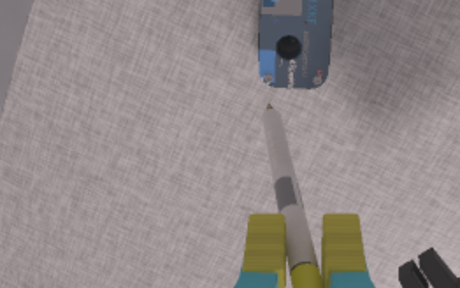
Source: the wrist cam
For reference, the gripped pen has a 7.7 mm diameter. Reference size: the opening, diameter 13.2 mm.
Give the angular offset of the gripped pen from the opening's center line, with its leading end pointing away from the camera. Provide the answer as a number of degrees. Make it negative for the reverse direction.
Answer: -3
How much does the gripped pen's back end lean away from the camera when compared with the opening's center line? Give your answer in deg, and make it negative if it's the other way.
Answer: 3
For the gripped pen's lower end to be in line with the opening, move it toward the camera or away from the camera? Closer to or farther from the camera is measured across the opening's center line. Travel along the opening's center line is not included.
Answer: toward
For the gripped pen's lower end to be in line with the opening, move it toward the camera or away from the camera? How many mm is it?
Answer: 5.3 mm toward
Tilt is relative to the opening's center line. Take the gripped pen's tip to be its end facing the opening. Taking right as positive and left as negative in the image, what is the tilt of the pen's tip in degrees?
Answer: -8°
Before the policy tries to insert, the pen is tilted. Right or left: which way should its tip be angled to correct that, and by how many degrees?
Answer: Right, 8 degrees
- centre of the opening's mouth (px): (288, 47)
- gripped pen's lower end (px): (269, 104)
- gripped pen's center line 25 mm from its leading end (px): (274, 131)
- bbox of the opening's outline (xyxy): [276, 35, 301, 59]
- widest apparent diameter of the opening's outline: 25 px
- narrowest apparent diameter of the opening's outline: 24 px
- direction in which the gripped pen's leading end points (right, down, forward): [-0.13, -0.40, 0.91]
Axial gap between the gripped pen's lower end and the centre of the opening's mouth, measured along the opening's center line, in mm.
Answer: Can't tell exactly when looking along the axis: roughly 70 to 102 mm. A side view would settle it.
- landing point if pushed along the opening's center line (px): (276, 56)
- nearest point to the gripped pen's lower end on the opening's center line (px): (285, 94)
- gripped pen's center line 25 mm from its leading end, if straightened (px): (265, 127)
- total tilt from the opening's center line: 9 degrees
